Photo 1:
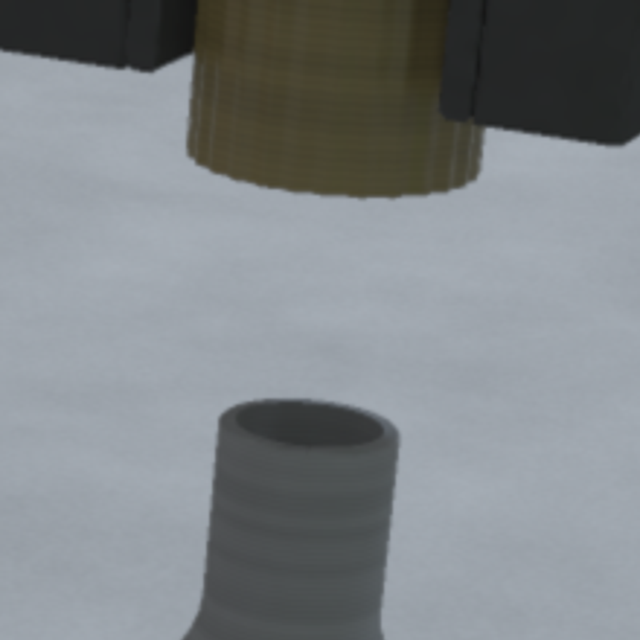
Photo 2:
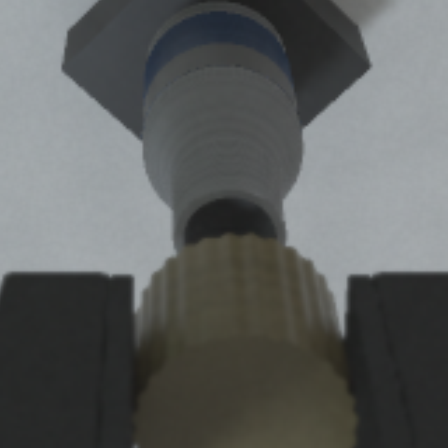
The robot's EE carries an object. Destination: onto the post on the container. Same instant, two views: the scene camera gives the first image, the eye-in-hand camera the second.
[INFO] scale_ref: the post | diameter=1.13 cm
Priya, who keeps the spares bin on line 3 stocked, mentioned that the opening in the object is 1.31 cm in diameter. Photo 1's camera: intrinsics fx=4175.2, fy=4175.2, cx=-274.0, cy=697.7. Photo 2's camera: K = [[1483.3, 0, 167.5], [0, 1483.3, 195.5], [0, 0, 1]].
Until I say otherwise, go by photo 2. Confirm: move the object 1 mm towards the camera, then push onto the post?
Not yet. That move goes the wrong way. Move the object 1 mm away from the camera. Then slide it straight on.
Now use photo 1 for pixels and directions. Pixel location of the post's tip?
(309, 424)
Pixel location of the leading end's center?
(332, 160)
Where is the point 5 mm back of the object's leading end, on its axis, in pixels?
(340, 79)
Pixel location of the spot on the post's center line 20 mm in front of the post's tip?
(341, 108)
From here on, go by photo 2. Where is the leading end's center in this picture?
(236, 322)
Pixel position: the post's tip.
(229, 239)
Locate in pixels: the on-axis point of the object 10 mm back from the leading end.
(241, 385)
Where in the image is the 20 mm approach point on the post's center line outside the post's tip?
(238, 349)
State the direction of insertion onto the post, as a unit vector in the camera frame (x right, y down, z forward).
[0.00, -0.45, 0.89]
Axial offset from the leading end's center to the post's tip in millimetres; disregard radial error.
17 mm
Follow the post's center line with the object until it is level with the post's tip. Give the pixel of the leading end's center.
(229, 231)
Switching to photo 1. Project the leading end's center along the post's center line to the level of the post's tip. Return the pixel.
(305, 427)
